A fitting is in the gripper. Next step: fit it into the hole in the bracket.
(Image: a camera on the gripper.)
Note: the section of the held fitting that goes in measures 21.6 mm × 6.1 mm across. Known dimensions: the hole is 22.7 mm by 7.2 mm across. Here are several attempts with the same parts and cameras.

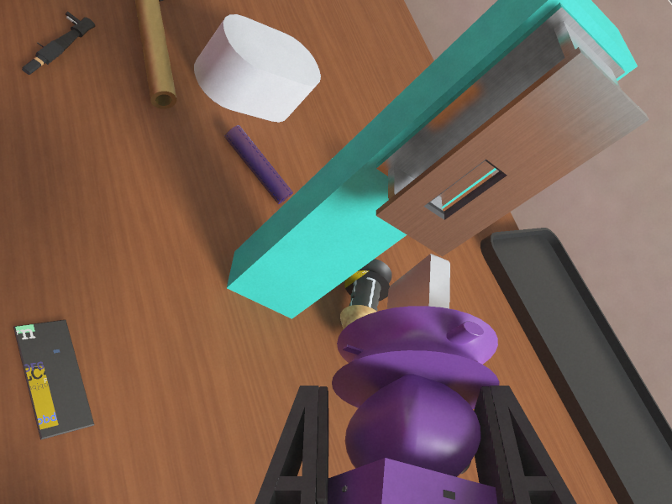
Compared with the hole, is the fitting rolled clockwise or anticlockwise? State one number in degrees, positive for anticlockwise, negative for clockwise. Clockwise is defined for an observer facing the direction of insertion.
11
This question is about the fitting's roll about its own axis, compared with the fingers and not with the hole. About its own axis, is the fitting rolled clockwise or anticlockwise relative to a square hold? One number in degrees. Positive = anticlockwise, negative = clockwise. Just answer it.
-27
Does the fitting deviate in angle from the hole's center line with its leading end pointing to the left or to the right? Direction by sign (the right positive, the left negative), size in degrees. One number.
5
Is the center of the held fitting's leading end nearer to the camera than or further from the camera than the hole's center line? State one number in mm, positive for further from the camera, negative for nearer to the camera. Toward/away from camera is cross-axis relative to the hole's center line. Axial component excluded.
4
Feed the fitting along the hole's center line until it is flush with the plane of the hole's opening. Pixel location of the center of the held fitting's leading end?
(414, 207)

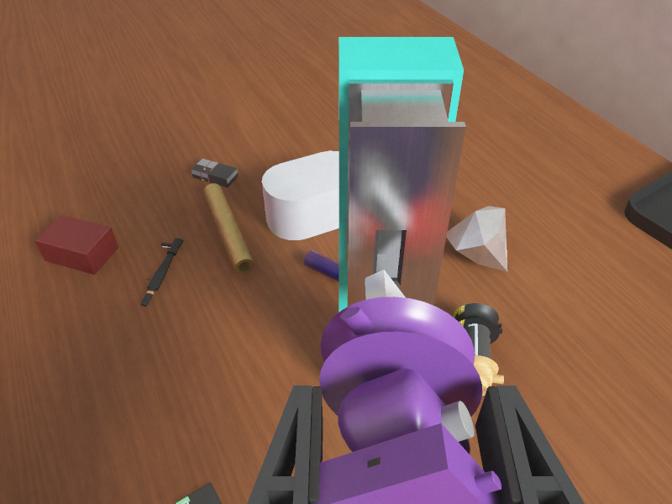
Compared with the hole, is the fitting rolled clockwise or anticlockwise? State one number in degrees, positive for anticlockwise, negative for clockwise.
32
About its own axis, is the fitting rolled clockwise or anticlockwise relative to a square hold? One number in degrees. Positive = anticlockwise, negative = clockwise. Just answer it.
32
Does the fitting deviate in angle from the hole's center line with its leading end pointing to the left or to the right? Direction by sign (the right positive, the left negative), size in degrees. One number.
0
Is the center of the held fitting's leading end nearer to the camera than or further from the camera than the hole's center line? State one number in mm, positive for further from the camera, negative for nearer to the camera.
-2
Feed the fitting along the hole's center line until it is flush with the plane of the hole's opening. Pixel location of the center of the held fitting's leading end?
(388, 253)

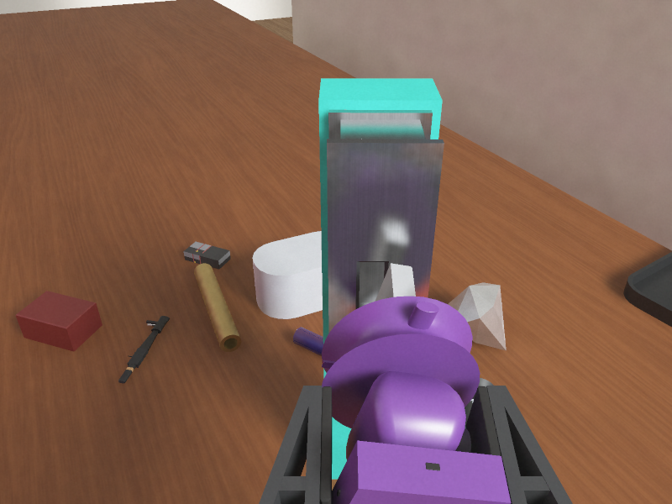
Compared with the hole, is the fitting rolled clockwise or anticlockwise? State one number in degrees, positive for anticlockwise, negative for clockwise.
-13
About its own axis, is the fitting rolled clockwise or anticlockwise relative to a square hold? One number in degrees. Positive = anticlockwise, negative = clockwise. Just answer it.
-13
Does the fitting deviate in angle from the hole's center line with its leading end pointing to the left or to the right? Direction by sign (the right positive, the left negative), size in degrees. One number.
1
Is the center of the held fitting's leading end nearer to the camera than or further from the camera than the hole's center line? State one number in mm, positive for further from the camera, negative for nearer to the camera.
-5
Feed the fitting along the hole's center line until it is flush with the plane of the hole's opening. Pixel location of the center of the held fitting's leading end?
(389, 281)

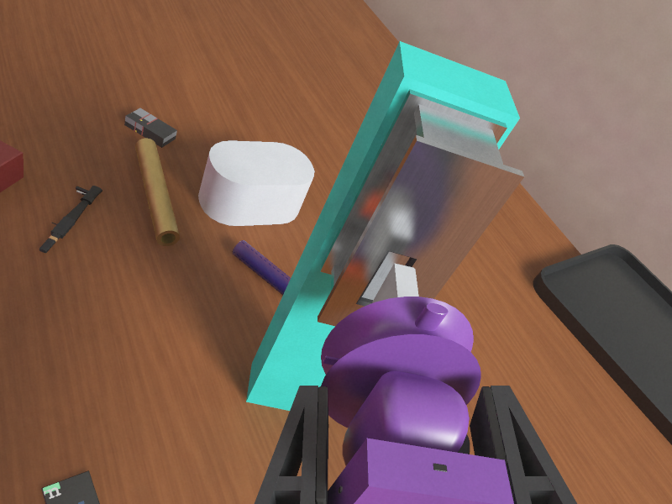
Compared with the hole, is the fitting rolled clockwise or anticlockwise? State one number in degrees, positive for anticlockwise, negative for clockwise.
2
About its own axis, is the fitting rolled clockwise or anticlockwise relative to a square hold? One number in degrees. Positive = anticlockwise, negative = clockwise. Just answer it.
-18
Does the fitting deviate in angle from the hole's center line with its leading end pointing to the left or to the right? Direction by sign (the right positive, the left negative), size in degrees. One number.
-1
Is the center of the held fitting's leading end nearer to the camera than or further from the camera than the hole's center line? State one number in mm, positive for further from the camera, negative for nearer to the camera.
-3
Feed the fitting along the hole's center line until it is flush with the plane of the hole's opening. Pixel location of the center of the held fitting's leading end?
(389, 275)

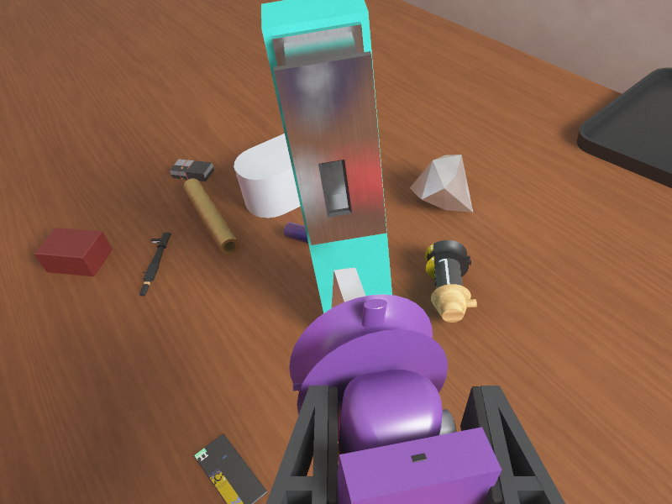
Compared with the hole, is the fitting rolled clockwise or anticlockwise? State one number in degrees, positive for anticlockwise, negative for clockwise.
-10
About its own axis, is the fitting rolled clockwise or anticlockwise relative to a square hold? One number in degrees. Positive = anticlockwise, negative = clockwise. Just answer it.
-3
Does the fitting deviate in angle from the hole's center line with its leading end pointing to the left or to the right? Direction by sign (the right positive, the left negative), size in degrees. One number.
-7
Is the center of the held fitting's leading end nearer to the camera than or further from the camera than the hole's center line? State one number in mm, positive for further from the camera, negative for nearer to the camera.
-4
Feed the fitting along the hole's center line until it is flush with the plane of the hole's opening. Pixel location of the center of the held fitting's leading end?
(325, 182)

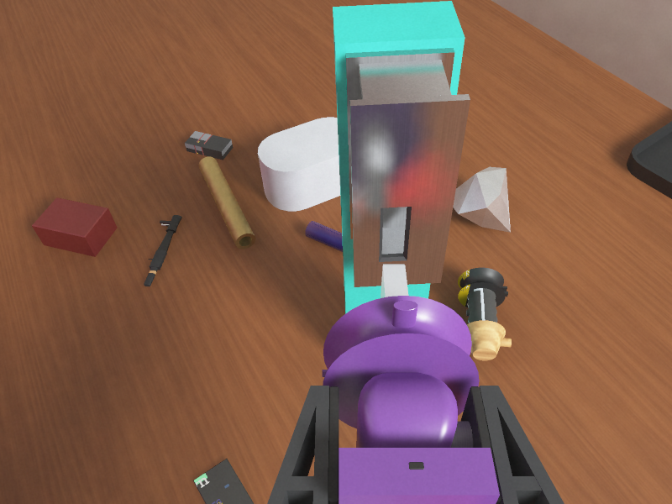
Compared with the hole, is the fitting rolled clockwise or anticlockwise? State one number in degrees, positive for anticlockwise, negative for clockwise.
-2
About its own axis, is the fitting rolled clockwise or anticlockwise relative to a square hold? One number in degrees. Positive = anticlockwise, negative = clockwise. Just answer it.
0
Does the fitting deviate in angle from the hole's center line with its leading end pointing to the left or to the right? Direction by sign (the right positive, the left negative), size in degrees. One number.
2
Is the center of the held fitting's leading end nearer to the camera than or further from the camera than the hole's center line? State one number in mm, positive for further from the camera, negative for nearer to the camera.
0
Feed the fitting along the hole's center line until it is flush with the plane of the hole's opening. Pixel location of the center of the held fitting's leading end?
(384, 237)

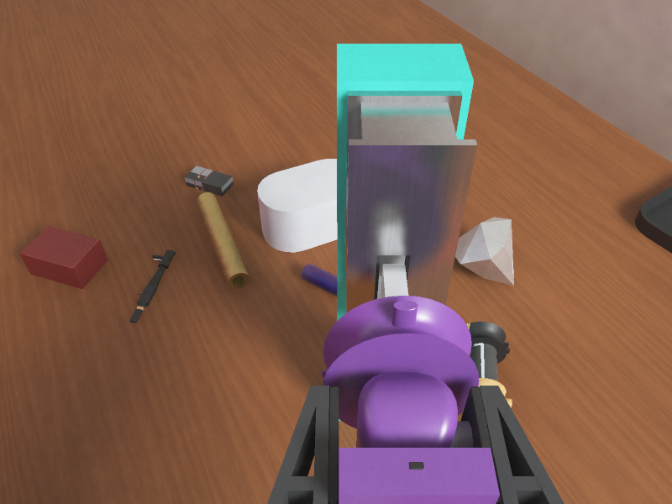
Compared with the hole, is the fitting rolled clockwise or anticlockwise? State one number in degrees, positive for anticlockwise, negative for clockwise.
0
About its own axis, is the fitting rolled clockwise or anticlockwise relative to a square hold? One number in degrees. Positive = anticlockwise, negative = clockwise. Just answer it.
0
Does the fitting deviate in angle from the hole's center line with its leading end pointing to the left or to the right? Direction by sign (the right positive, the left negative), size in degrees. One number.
0
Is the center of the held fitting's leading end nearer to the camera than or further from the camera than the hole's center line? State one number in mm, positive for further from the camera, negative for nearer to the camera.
0
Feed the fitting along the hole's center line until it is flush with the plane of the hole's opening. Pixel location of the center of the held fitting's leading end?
(390, 285)

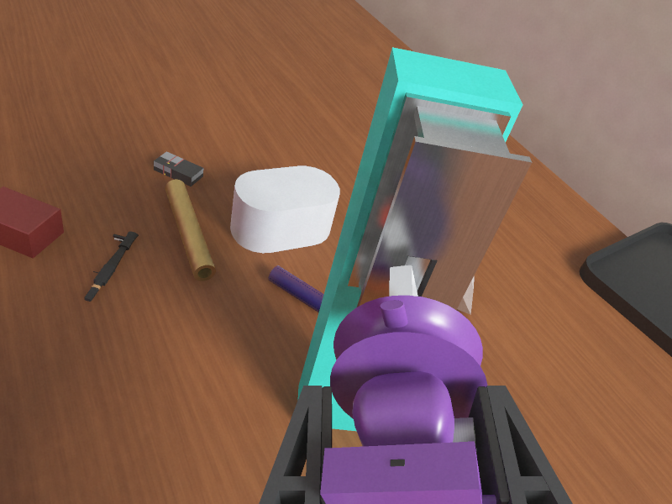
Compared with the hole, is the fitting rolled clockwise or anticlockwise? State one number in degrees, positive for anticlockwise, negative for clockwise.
25
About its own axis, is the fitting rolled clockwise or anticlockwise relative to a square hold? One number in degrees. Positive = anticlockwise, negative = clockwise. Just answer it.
13
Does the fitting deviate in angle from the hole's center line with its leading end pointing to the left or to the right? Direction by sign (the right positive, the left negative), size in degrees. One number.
5
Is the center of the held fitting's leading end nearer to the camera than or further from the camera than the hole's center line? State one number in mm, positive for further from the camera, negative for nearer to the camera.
-2
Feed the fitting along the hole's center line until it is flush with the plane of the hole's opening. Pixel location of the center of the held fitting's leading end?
(405, 282)
